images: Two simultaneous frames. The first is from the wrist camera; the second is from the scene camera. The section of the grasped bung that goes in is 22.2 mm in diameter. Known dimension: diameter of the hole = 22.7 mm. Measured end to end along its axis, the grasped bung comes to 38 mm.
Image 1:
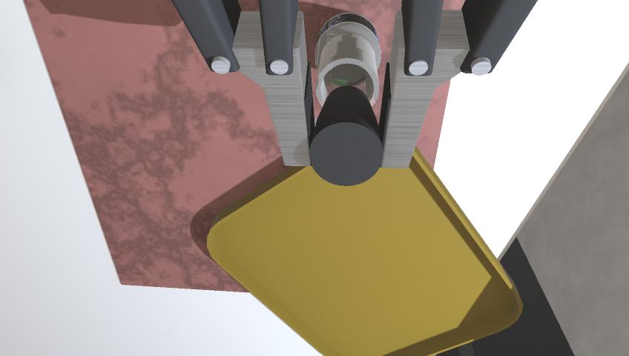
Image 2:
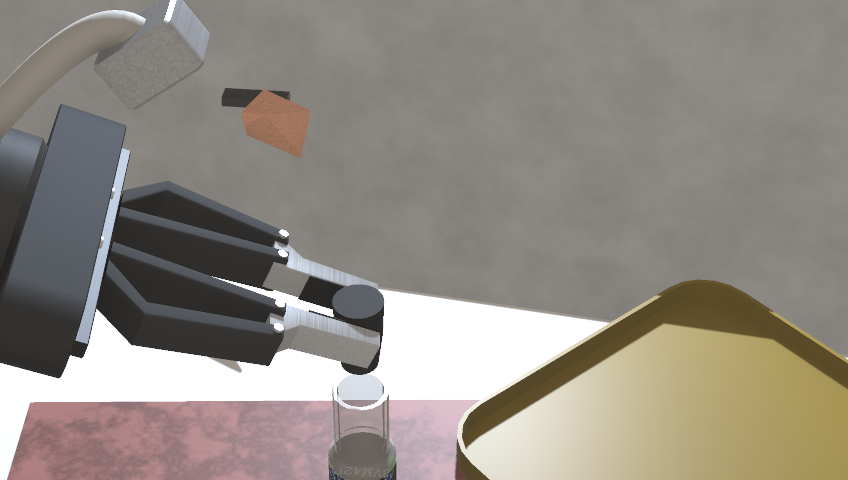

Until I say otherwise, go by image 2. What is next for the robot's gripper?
It's lined up and straight, so push it straight in.
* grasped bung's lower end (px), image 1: (347, 107)
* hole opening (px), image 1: (347, 89)
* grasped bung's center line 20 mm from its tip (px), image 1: (346, 130)
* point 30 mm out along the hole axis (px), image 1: (346, 119)
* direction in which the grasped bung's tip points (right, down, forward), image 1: [0.07, -0.55, 0.83]
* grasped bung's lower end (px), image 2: (359, 361)
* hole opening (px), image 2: (360, 389)
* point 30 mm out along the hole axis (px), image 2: (359, 343)
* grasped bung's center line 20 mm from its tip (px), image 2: (359, 330)
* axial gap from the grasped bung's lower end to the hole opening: 18.5 mm
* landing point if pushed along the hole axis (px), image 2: (360, 389)
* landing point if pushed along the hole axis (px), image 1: (347, 89)

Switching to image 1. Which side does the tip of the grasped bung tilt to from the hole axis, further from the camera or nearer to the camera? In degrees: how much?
0°

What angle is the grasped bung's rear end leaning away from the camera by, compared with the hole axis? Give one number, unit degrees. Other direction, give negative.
0
